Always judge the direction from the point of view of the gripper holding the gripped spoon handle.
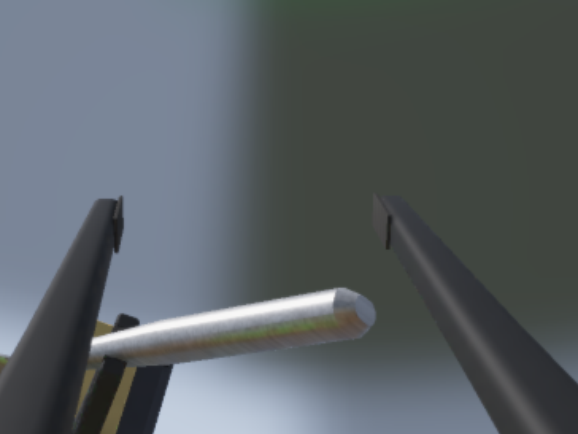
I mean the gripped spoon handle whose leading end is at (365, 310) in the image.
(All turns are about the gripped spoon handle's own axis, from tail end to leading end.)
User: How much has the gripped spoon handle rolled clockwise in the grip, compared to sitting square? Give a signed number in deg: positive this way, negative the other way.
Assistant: 5
